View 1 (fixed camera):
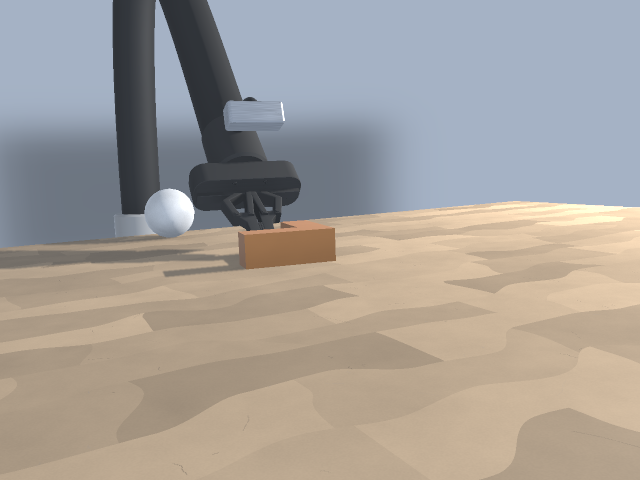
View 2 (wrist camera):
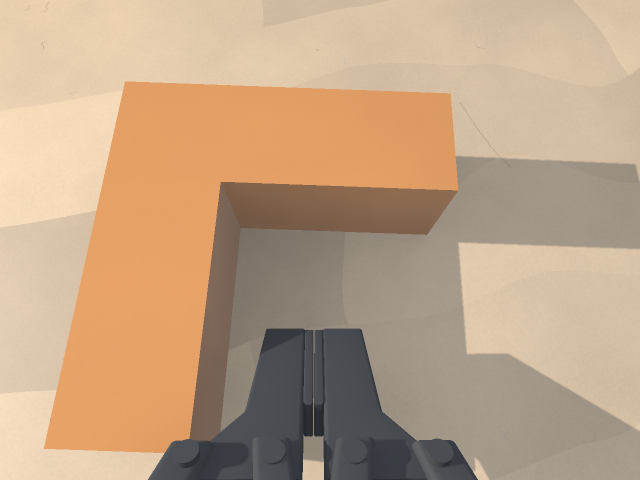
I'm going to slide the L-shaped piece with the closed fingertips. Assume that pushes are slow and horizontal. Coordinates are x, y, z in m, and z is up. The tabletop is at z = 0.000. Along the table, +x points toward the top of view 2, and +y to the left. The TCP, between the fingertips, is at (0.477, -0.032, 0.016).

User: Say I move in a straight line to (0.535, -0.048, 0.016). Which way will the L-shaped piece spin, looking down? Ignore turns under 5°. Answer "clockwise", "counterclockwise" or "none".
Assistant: counterclockwise

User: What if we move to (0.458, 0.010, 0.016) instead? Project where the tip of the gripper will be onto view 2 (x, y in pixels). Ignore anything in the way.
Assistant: (138, 425)

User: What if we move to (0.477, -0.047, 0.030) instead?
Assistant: (385, 338)

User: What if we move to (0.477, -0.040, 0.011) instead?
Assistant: (346, 347)
